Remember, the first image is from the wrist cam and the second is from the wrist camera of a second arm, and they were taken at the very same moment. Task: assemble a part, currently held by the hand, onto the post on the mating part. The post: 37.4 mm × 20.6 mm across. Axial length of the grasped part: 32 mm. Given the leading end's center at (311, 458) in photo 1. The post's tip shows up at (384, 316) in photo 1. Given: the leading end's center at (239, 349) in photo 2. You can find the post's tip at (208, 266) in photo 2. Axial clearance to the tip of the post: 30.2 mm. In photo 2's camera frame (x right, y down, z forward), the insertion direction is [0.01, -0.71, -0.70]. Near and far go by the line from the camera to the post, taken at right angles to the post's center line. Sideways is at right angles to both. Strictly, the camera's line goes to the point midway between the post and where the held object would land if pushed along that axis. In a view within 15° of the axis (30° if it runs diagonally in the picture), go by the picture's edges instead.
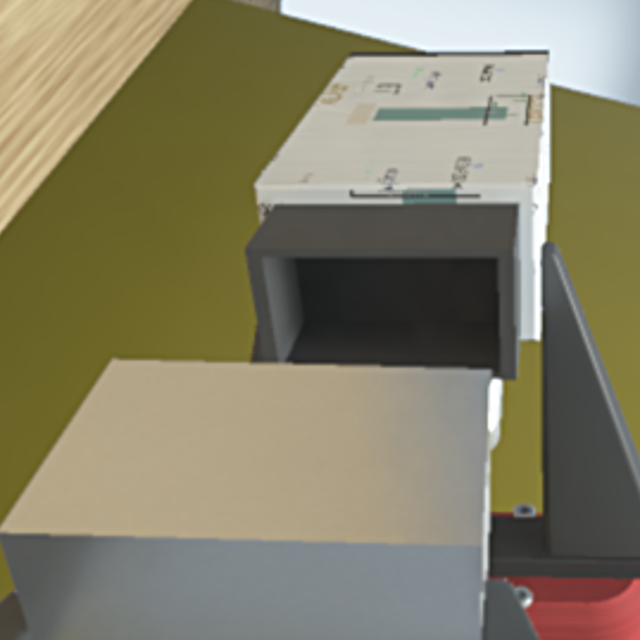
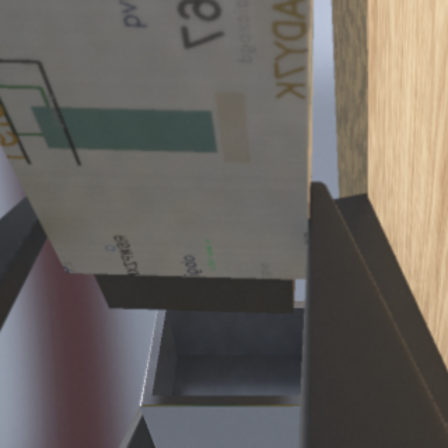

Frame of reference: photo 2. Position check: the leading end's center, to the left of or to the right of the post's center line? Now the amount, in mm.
3.3 mm right
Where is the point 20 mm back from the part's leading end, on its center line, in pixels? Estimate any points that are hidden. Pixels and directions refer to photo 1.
(280, 565)
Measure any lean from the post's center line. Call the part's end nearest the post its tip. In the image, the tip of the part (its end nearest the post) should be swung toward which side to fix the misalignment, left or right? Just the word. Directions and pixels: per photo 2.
left
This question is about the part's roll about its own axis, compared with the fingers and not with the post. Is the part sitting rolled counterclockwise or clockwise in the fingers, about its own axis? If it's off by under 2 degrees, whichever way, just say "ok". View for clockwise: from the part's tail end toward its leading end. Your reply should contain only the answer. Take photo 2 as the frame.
ok
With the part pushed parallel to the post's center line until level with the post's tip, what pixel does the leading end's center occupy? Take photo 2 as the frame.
(228, 285)
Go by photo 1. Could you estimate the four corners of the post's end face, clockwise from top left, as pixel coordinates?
(244, 248), (514, 248), (516, 380), (266, 378)
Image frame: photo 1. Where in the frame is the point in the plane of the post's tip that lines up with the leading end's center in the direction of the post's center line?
(354, 343)
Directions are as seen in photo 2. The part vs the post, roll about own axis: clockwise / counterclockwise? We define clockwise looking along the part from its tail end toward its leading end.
Clockwise
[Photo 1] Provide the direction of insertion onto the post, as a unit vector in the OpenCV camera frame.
[0.06, -0.56, 0.83]
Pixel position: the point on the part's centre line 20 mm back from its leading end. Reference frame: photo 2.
(242, 383)
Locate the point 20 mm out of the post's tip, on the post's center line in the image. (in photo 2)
(218, 311)
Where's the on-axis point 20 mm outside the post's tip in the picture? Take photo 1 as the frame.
(361, 386)
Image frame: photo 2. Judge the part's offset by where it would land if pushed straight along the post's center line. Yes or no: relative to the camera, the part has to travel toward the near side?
No
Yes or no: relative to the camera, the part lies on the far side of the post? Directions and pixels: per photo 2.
No
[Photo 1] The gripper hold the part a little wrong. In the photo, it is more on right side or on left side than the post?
Left side
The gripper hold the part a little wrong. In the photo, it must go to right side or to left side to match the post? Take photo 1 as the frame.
Right side
